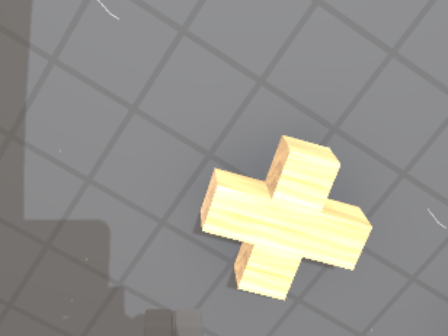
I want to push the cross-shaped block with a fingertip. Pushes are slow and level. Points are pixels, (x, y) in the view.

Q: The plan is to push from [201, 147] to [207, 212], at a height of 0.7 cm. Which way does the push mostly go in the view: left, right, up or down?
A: down

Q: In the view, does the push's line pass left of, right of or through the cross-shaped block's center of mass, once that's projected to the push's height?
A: Left of it

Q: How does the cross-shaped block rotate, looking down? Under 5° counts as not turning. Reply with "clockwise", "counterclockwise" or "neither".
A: counterclockwise
